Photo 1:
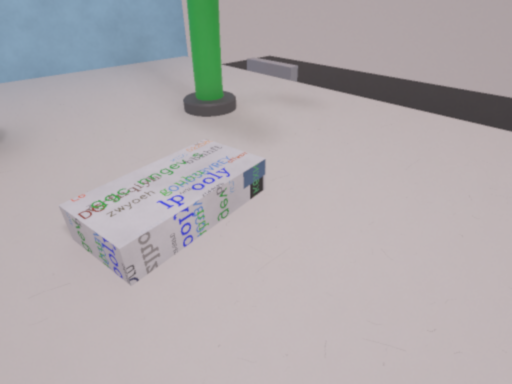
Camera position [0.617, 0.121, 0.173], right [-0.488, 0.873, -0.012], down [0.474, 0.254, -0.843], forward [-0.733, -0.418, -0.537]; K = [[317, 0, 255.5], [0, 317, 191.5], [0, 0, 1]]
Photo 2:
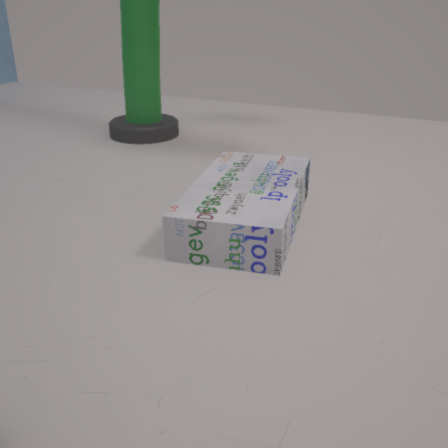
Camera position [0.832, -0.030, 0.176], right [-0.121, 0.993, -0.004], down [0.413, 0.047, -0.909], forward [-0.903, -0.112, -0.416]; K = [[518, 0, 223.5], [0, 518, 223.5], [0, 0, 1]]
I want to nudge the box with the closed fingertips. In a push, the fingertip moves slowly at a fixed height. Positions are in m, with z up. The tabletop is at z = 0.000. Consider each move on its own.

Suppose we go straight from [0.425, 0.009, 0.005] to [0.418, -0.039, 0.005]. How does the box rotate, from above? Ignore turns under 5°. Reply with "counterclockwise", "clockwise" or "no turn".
counterclockwise

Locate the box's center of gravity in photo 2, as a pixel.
[246, 202]

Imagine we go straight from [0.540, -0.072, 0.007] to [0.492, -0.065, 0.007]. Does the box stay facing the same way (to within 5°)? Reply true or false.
true

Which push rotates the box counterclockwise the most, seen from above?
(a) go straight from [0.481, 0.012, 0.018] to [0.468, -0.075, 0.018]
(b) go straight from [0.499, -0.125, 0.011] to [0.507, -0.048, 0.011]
(b)

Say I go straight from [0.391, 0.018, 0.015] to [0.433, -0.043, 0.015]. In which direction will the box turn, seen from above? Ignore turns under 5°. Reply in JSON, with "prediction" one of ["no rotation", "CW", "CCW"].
{"prediction": "CCW"}

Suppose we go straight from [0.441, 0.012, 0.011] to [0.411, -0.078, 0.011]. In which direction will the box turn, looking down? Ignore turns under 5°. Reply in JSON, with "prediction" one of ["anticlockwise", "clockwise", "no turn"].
{"prediction": "anticlockwise"}

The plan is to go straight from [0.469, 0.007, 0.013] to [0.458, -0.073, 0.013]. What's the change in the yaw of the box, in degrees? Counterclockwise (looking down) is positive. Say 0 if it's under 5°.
-30

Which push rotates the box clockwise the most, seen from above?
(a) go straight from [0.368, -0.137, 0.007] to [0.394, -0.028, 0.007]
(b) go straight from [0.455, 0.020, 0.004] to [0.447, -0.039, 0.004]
(a)
